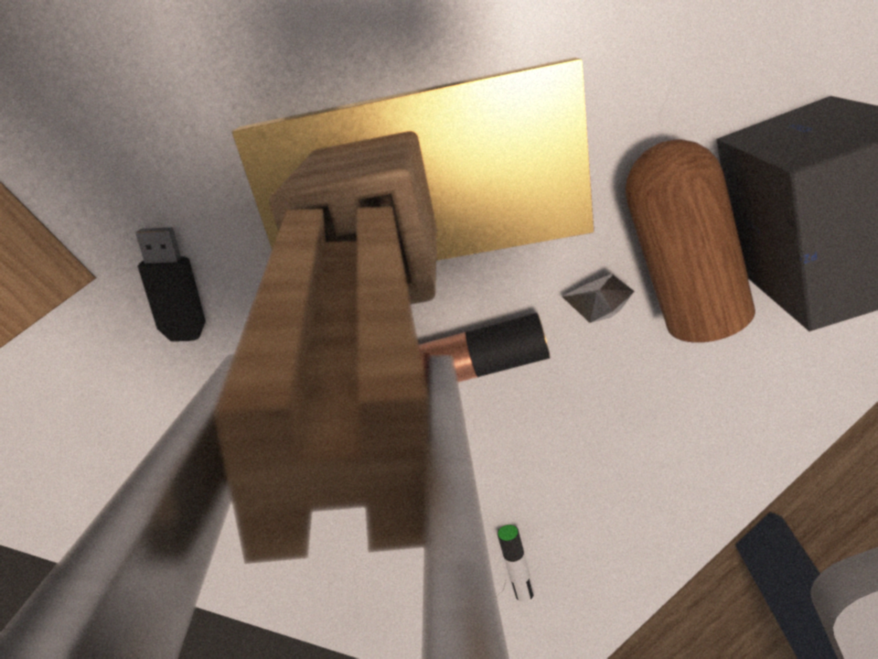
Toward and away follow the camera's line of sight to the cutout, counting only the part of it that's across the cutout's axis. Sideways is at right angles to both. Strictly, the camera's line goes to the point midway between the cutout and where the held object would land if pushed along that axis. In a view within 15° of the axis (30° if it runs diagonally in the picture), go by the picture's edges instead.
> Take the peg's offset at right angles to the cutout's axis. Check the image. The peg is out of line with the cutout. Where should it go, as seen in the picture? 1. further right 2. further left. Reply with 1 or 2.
1
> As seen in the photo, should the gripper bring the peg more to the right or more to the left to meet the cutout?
It should bring it more to the right.
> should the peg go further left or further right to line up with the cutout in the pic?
further right
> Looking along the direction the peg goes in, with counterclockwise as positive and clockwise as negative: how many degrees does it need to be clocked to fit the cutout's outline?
11°
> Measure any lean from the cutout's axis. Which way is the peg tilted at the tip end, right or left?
Left
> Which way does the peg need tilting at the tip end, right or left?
Right
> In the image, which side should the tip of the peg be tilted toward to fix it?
Right
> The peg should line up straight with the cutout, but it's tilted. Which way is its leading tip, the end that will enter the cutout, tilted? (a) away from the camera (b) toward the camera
a
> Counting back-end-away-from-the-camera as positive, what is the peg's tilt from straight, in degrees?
-3 degrees
